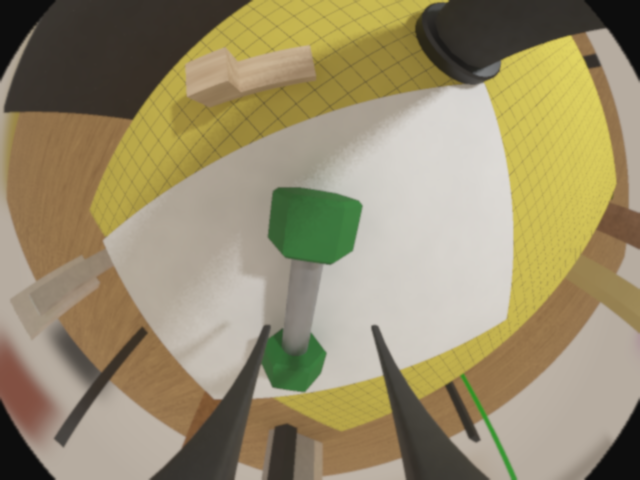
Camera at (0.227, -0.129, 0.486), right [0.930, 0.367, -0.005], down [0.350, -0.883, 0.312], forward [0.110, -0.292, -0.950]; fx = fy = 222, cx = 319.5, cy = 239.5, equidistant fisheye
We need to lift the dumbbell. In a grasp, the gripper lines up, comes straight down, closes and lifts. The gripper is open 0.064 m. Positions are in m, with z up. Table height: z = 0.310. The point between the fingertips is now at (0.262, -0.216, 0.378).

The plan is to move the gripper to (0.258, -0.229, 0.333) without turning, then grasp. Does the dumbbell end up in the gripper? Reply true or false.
true

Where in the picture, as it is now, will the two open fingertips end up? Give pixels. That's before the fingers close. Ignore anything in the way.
(273, 301) and (349, 302)
